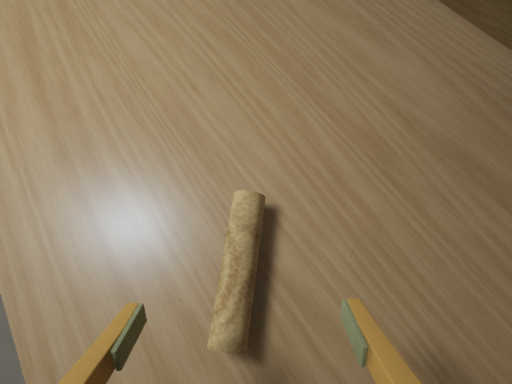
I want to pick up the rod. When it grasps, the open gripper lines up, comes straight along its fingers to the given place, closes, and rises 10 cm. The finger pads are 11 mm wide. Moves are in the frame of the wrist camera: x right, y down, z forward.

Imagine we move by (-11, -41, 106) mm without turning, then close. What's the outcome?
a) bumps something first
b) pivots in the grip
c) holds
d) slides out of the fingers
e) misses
c

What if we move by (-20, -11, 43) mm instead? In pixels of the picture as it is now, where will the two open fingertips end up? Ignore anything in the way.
(142, 266) and (289, 263)

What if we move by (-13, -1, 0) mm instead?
(121, 310) and (315, 306)

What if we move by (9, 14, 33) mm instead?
(180, 310) and (337, 307)

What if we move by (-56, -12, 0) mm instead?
(36, 287) and (230, 283)

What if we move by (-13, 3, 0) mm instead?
(119, 318) and (314, 314)

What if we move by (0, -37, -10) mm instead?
(136, 243) and (347, 238)

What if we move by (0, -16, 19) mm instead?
(159, 269) and (329, 266)
